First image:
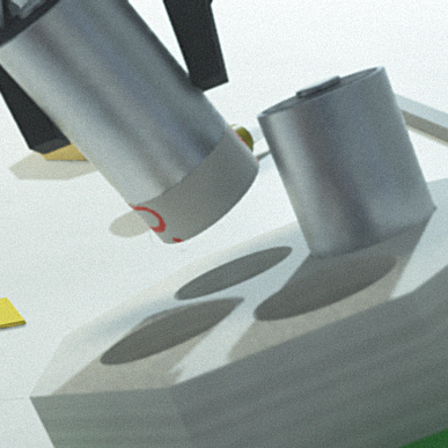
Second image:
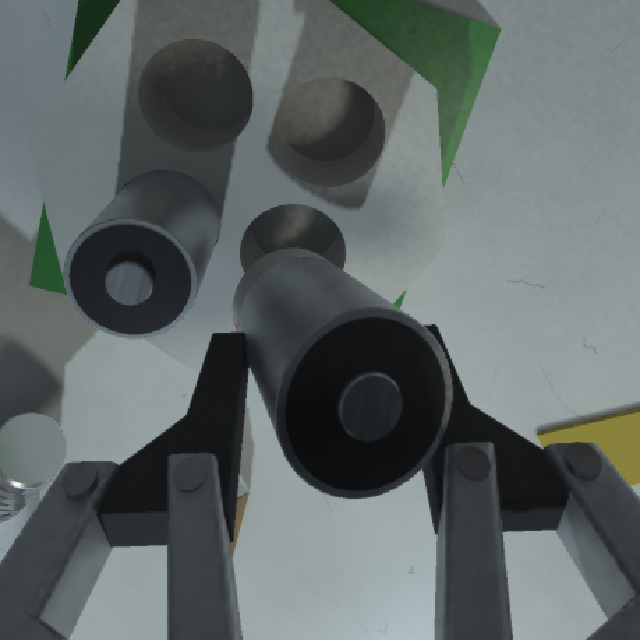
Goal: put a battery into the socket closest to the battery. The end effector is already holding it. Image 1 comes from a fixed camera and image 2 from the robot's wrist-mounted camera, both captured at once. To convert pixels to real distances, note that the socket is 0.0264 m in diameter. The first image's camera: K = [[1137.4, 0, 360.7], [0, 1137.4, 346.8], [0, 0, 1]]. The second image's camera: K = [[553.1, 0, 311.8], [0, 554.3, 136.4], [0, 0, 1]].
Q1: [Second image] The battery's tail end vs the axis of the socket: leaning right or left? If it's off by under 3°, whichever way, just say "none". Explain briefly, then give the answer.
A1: Tip at (290, 305)
50 mm back along its center line: (368, 403)
If it were straight, that would be at (280, 505)
The difference has a component of 83.2 px right
At about 7.27 px/mm, that's 83.2 / 7.27 = 11.4 mm
Its tail end leans asin(11.4 / 50) = 13° that way, so its tip points left
Final answer: right

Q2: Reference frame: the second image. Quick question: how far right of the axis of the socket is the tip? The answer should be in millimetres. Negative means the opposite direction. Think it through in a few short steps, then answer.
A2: Tip at (290, 305), socket at (293, 254)
Gap along the axis ≈ 14.6 mm
Pushed straight in, it lands at (291, 273)
Its miss has a component of 0.3 px left
Scale that way ≈ 4.02 px/mm
Offset = 0.3 / 4.02 = 0.1 mm
Final answer: -0.1

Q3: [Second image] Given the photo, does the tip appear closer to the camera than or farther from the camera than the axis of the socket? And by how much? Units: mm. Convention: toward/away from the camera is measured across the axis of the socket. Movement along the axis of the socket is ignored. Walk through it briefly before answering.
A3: The second image: tip at (290, 305), socket at (293, 254)
The first image: tip at (210, 200), socket at (232, 272)
Let g be the gap along the axis, d the offset away from the second image's camera, and s the offset to the right in the second image
s ≈ -0.1 mm
In the second image it looks 11.4 mm out along the axis: 0.45 g + 0.89 d = 11.4
In the first image it looks 15.3 mm out along the axis: 0.98 g + 0.18 d + 0.05 s = 15.3
Solving: g = 14.6 mm, d = 5.4 mm
Final answer: 5.4 mm farther

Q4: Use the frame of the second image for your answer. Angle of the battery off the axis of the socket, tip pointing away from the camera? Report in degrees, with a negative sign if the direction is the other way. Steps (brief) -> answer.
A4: Tip at (290, 305)
50 mm back along its center line: (368, 403)
If it were straight, that would be at (280, 505)
The difference has a component of 84.8 px closer to the camera
At about 6.02 px/mm, that's 84.8 / 6.02 = 14.1 mm
Its tail end leans asin(14.1 / 50) = 16° that way, so its tip points farther from the camera
Final answer: +16
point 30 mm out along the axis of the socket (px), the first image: (174, 134)
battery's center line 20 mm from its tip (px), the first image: (147, 127)
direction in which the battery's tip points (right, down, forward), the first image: [0.56, 0.66, 0.50]
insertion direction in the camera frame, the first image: [0.35, 0.89, 0.29]
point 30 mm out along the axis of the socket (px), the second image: (289, 324)
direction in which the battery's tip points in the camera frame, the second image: [-0.25, 0.03, 0.97]
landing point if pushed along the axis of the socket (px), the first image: (237, 265)
